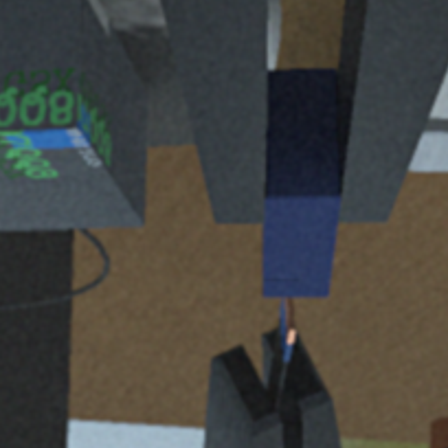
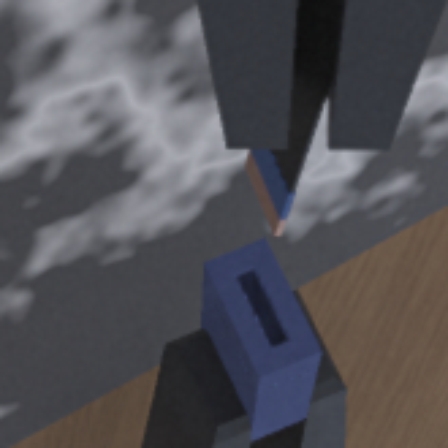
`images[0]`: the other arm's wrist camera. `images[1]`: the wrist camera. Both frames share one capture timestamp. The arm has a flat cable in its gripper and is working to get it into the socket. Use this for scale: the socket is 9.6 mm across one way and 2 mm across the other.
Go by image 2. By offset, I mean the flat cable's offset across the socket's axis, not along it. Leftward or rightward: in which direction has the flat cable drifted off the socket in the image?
Leftward

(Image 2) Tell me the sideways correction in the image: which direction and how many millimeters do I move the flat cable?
Right, 1.4 mm

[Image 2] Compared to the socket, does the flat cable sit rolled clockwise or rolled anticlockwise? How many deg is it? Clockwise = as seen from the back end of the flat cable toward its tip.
3° clockwise

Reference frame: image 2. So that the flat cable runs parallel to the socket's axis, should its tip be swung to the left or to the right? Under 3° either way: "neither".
Right

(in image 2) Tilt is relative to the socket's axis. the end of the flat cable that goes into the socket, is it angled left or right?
left

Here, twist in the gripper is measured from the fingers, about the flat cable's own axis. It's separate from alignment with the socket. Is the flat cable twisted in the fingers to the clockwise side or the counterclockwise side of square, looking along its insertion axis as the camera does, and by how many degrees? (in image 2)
the counterclockwise side, 22 degrees

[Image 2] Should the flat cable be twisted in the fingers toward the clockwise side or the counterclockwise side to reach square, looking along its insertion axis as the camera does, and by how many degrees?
the clockwise side, 22 degrees

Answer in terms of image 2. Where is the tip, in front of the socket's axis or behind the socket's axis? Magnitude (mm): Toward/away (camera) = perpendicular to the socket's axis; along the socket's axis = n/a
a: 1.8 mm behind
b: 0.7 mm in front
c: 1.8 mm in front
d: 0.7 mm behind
a

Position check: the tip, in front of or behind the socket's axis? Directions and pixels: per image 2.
Behind

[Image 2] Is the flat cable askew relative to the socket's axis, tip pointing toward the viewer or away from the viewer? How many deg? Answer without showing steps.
0°
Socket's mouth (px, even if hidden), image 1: (294, 239)
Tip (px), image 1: (290, 303)
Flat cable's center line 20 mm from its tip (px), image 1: (278, 364)
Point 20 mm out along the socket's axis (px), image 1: (290, 308)
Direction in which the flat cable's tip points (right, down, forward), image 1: [0.06, -0.28, -0.96]
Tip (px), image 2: (263, 200)
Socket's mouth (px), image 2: (262, 306)
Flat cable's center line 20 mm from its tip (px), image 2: (291, 105)
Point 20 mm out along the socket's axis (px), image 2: (272, 232)
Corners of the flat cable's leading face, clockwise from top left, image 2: (244, 166), (251, 163), (281, 235), (274, 237)
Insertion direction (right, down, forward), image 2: [-0.06, 0.23, 0.97]
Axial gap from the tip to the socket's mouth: 23.3 mm
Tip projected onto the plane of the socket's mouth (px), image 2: (252, 290)
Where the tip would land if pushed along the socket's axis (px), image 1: (296, 222)
